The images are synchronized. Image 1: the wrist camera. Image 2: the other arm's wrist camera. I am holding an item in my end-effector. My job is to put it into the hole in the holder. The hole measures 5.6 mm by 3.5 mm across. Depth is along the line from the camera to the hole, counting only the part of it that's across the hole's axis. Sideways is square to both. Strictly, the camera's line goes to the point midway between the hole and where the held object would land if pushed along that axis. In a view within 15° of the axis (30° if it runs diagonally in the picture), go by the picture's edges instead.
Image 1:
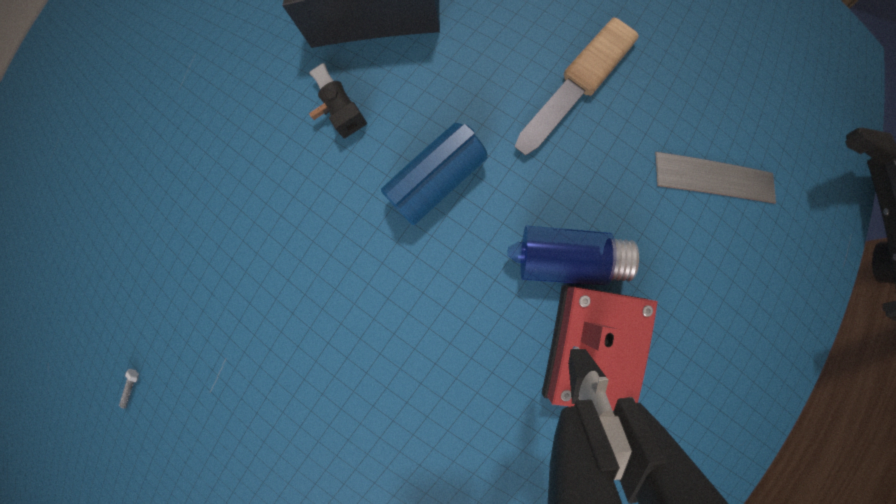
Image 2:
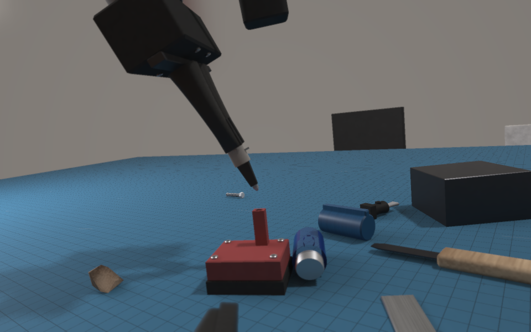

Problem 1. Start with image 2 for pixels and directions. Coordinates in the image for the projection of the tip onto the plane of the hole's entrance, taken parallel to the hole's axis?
(259, 204)
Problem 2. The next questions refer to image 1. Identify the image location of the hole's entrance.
(609, 340)
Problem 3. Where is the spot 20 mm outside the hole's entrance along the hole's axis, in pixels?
(627, 346)
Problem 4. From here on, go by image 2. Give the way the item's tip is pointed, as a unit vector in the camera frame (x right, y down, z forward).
[0.47, 0.88, 0.08]
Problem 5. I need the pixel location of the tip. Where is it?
(257, 190)
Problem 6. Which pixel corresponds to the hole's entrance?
(258, 209)
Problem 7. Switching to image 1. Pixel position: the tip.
(574, 348)
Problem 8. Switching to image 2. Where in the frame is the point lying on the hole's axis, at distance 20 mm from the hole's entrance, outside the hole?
(256, 184)
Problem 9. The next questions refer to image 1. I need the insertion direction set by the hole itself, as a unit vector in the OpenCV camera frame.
[0.08, 0.10, 0.99]
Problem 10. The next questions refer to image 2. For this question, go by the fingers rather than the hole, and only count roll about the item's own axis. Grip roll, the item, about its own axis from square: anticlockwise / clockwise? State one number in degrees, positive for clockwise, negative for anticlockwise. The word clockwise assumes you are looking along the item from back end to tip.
-3
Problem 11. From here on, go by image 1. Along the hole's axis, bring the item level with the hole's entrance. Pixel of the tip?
(566, 344)
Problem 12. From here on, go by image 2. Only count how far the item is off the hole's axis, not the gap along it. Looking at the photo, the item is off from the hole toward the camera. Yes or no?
No
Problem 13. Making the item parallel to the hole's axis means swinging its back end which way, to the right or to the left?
right
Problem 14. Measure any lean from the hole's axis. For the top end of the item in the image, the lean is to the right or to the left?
left
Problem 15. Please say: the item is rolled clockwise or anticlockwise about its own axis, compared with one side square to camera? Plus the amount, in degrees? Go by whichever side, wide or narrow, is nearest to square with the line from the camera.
Can't tell exactly from this view: probably between 22° clockwise and 57° anticlockwise. A closer look or another angle would help.
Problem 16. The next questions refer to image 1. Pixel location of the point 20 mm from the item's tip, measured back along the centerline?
(585, 380)
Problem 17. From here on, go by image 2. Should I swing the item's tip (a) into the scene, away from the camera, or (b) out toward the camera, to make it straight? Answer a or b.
a
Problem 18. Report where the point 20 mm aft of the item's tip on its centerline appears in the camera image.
(246, 169)
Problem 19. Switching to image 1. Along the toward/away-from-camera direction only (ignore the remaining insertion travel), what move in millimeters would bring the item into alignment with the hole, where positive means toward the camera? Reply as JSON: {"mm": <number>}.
{"mm": -15.4}
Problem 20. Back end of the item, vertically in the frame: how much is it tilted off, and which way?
21°, down
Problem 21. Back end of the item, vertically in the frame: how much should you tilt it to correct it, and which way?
21°, up
